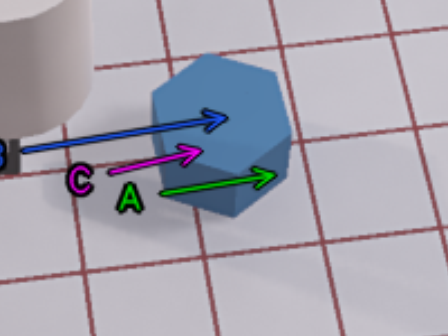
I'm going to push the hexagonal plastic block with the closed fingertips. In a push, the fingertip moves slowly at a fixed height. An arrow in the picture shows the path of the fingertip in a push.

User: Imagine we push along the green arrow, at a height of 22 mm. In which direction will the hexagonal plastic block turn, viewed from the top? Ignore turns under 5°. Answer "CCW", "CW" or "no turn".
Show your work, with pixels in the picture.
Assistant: The push goes from (161, 193) to (272, 175).
In the picture, it goes mostly right.
The center of mass is at (220, 135). Projected to the push's height, it's at (221, 121).
The push's line passes below the center of mass.
Pushing right, below the center of mass, turns it counterclockwise.
Answer: CCW
